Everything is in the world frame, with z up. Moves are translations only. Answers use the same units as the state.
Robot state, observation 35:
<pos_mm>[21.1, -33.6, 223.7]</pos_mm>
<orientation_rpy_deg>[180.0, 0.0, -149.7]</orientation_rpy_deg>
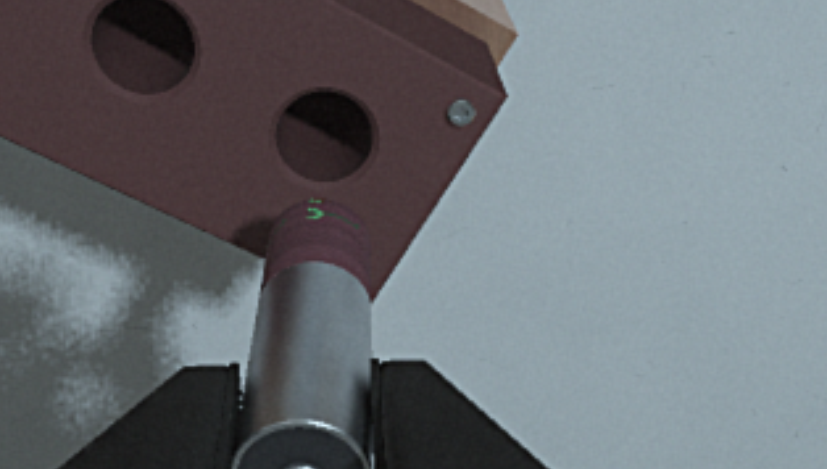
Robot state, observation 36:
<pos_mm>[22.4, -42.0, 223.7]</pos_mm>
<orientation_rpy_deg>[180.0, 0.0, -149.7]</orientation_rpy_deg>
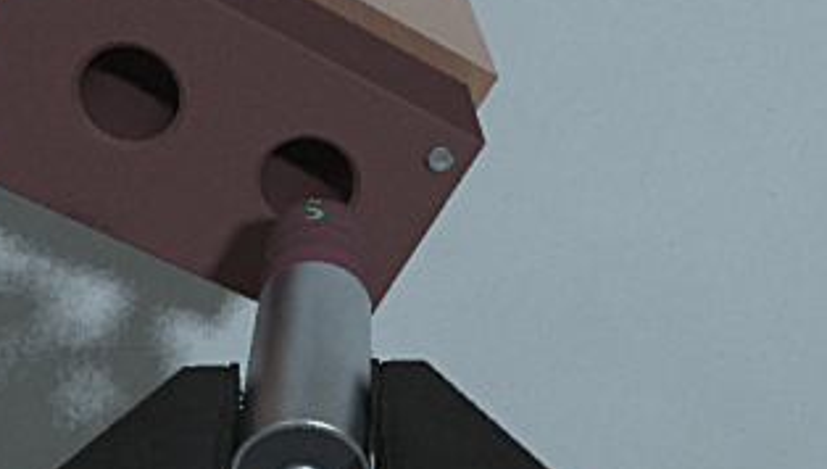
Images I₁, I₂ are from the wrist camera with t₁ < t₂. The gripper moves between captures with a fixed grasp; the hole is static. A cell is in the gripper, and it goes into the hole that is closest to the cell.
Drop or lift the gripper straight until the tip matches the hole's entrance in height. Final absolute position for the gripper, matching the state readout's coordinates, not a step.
[22.4, -42.0, 196.4]
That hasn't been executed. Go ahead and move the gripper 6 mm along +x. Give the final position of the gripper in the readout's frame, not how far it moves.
[28.4, -42.0, 223.7]
